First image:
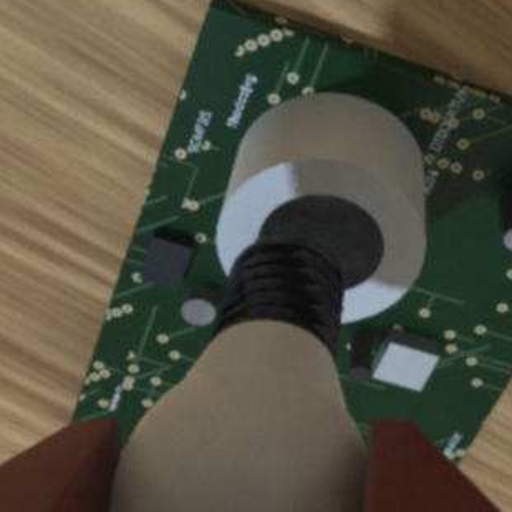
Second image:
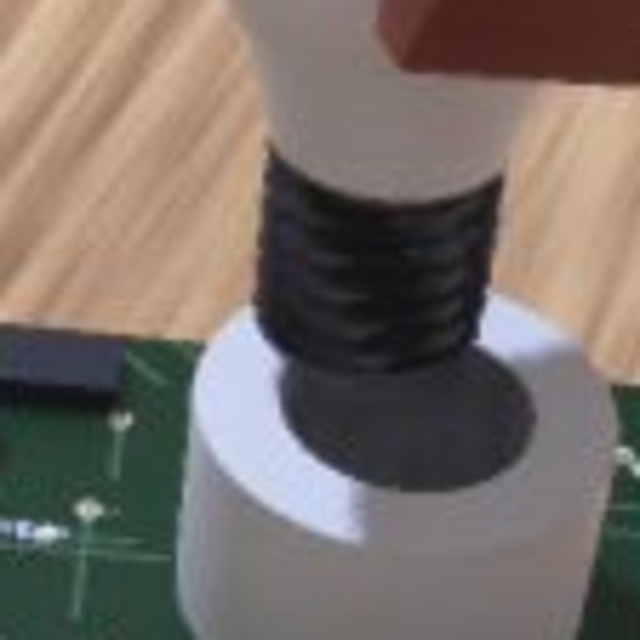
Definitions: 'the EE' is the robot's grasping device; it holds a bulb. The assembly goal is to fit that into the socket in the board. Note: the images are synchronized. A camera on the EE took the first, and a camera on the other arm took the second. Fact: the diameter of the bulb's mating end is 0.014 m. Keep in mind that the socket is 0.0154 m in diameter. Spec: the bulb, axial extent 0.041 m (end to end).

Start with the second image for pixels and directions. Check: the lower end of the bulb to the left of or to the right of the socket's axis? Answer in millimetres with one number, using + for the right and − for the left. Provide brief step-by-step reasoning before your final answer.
Leading end at x=366, y=321, socket at x=408, y=405
Gap along the axis ≈ 3.9 mm
Pushed straight in, it lands at x=359, y=370
Its miss has a component of 53.0 px to the left
Scale that way ≈ 16.74 px/mm
Offset = 53.0 / 16.74 = 3.2 mm
=> -3.2
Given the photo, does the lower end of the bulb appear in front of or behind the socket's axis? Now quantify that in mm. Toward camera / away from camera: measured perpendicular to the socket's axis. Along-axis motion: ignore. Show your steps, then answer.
The second image: leading end at x=366, y=321, socket at x=408, y=405
The first image: leading end at x=288, y=278, socket at x=321, y=245
Let g be the gap along the axis, d the offset away from the second image's camera, and s the offset to the right in the second image
s ≈ -3.2 mm
In the second image it looks 4.6 mm out along the axis: 0.76 g + 0.65 d + 0.01 s = 4.6
In the first image it looks -3.4 mm across the axis (right is positive): -0.95 d + 0.31 s = -3.4
Solving: g = 3.9 mm, d = 2.5 mm
=> behind, 2.5 mm
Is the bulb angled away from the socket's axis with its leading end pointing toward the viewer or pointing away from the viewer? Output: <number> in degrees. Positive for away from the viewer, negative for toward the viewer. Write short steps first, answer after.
If it were straight, the bulb would be seen about 51° from end-on
It's seen about 52° from end-on
Its back end leans 52 - 51 = 1° away from the viewer, so its leading end points toward the viewer
=> -1
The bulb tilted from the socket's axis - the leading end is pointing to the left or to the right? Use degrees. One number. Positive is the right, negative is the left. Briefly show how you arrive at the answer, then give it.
Leading end at x=366, y=321
10 mm back along its center line: x=383, y=185
If it were straight, that would be at x=386, y=188
The difference has a component of 3.6 px to the left
At about 17.5 px/mm, that's 3.6 / 17.5 = 0.2 mm
Its back end leans asin(0.2 / 10) = 1° that way, so its leading end points to the right
=> 1
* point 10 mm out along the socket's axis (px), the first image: x=313, y=303
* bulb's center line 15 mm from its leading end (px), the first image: x=268, y=377
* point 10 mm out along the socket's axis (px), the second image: x=428, y=275
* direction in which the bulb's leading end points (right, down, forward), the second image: [-0.11, 0.77, 0.63]
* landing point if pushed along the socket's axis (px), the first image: x=291, y=256
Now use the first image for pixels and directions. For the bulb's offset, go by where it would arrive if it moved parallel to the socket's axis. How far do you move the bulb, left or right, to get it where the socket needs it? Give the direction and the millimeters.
3.4 mm right
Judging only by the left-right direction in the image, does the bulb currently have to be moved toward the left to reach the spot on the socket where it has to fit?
No
